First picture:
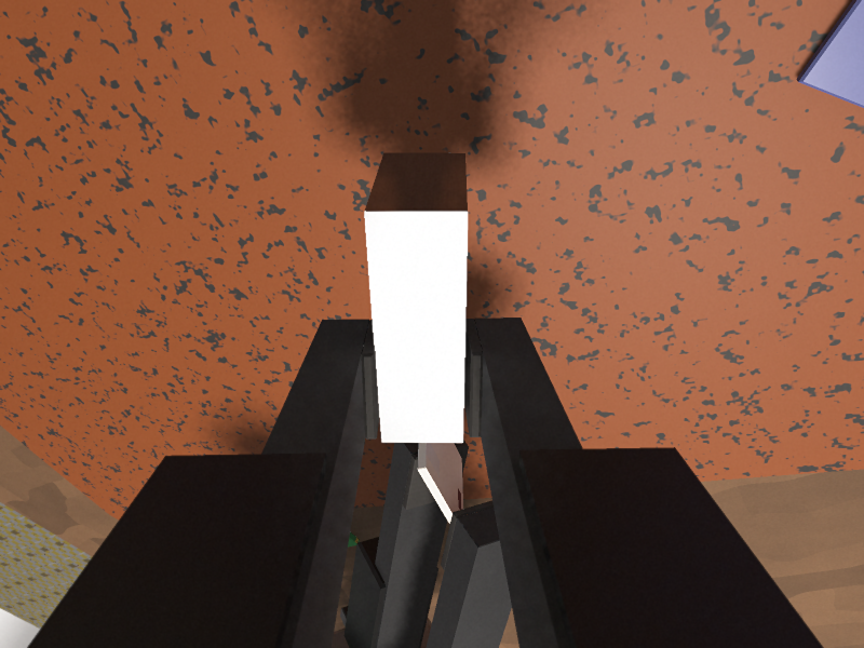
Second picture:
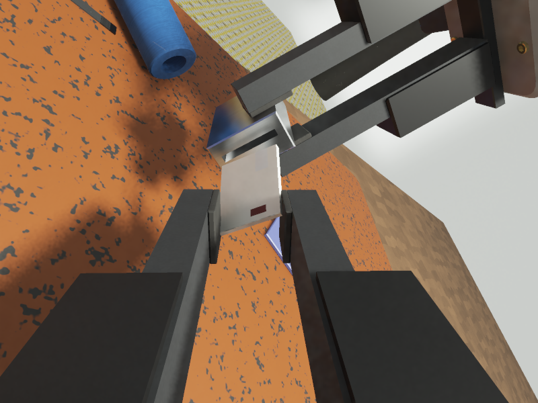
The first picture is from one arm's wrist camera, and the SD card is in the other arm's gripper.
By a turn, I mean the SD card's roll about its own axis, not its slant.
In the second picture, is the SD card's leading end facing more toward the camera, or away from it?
Away

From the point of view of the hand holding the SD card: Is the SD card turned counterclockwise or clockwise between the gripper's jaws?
Counterclockwise
